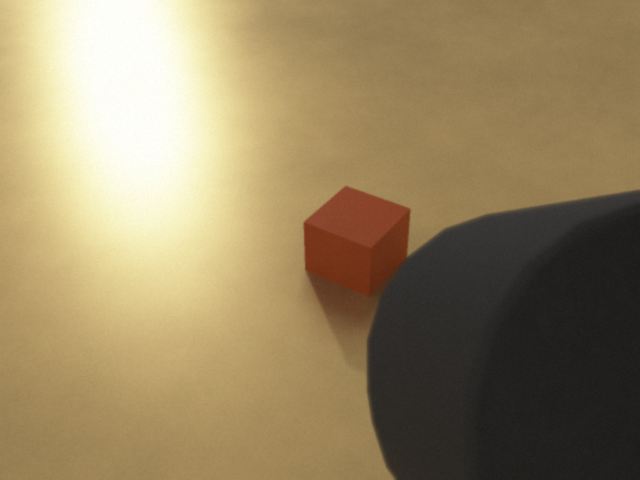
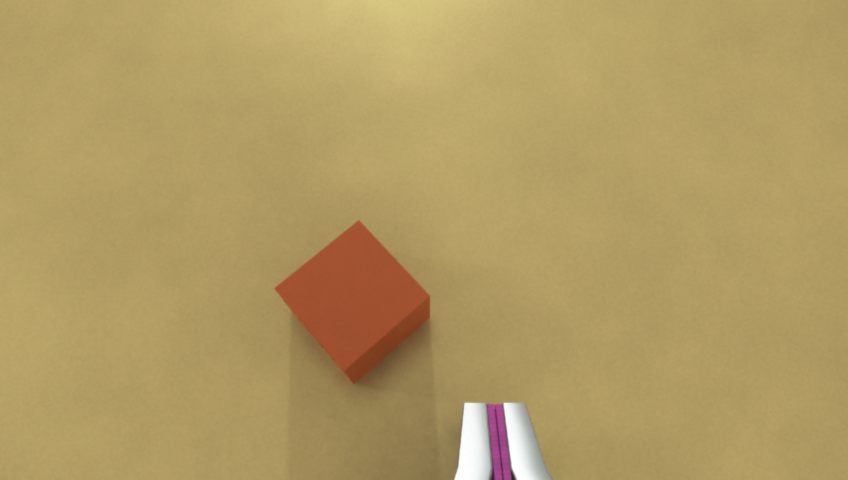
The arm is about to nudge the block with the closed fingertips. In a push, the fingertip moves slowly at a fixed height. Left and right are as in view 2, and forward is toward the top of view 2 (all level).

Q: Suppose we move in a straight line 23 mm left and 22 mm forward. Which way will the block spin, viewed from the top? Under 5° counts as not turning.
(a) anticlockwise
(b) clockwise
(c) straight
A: c

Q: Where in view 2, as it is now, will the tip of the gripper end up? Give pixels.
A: (385, 331)
